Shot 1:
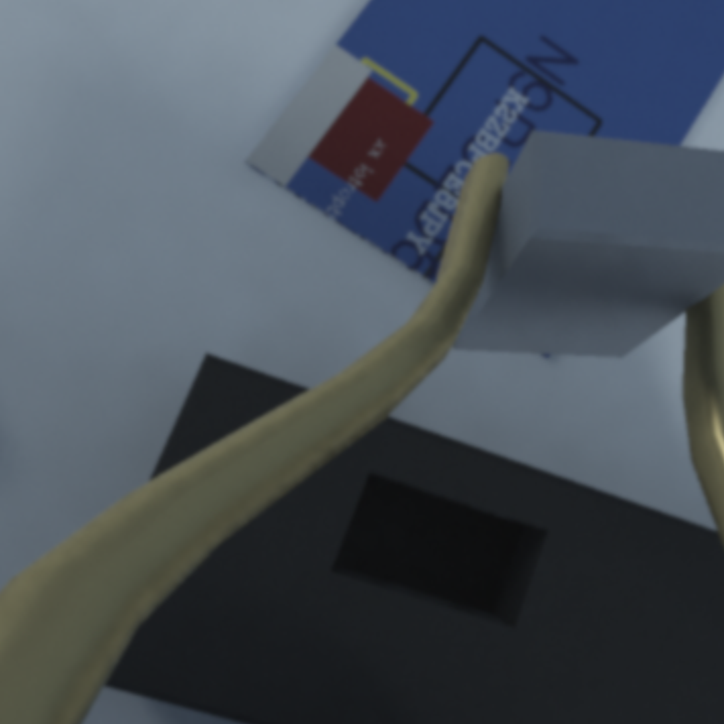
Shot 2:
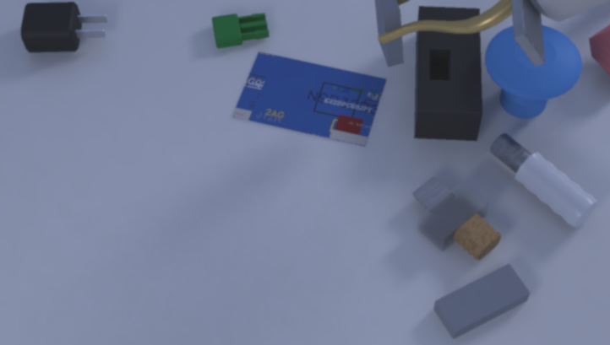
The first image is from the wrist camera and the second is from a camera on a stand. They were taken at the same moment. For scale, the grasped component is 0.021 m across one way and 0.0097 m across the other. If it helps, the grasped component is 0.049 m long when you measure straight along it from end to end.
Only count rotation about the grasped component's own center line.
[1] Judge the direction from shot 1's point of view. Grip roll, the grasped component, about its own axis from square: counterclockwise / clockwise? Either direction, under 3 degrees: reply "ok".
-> counterclockwise
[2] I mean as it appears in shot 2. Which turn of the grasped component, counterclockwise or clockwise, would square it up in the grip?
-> clockwise
